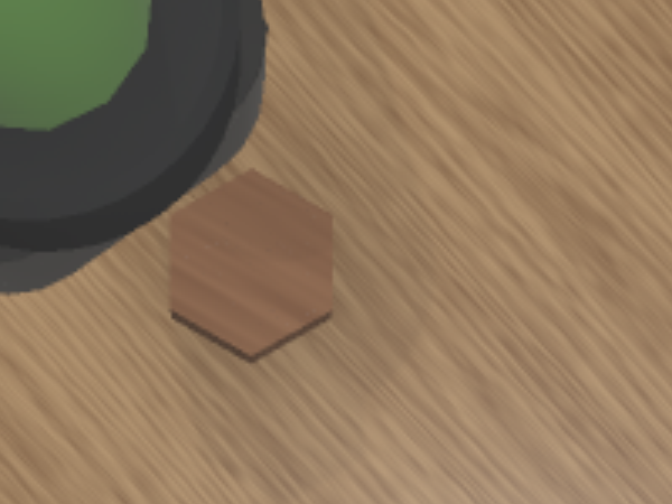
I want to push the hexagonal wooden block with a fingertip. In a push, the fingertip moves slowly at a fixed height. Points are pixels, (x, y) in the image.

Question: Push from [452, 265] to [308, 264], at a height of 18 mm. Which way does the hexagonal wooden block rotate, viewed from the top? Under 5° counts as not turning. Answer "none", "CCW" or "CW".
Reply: none
